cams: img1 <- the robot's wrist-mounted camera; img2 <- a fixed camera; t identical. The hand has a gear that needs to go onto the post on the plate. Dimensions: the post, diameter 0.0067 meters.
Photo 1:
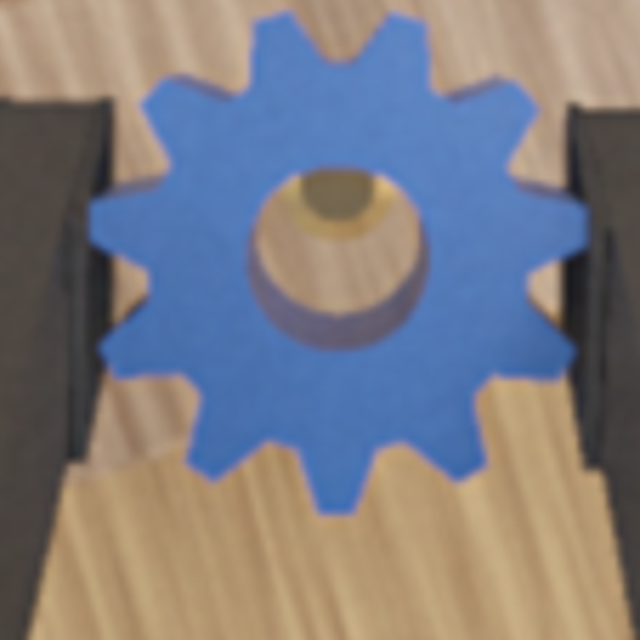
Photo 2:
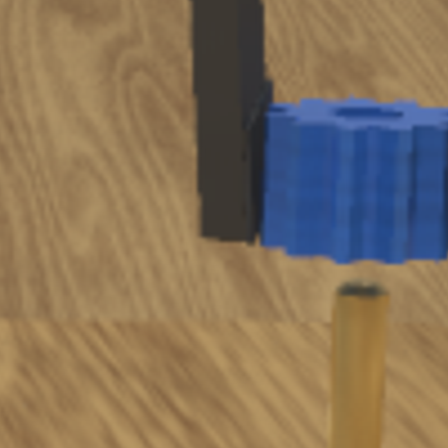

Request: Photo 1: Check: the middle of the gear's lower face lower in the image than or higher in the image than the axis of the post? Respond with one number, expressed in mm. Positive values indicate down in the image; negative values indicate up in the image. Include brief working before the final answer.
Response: Leading end at [338, 230], post at [338, 183]
Gap along the axis ≈ 4.8 mm
Pushed straight on, it lands at [338, 223]
Its miss has a component of 39.9 px down in the image
Scale that way ≈ 17.9 px/mm
Offset = 39.9 / 17.9 = 2.2 mm
Answer: 2.2

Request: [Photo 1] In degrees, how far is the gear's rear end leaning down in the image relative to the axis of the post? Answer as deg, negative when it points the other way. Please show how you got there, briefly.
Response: Leading end at [338, 230]
10 mm back along its center line: [338, 247]
If it were straight, that would be at [338, 247]
The difference has a component of 0.0 px down in the image
At about 20.07 px/mm, that's 0.0 / 20.07 = 0.0 mm
Its rear end leans asin(0.0 / 10) = 0° that way
Answer: 0

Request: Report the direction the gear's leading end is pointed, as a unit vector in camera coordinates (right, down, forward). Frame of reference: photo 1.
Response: [0.00, 0.08, 1.00]

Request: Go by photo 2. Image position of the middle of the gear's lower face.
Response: [360, 245]

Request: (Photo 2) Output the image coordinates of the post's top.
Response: [361, 282]

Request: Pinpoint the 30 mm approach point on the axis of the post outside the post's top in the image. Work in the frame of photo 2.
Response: [373, 33]

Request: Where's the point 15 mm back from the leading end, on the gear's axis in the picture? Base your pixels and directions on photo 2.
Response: [366, 121]

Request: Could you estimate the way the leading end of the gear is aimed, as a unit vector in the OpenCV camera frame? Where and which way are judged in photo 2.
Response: [-0.03, 0.98, 0.22]

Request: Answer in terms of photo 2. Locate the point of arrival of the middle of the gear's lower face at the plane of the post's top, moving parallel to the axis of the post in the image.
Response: [358, 285]

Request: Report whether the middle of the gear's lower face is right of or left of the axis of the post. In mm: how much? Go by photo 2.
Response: left, 0.4 mm
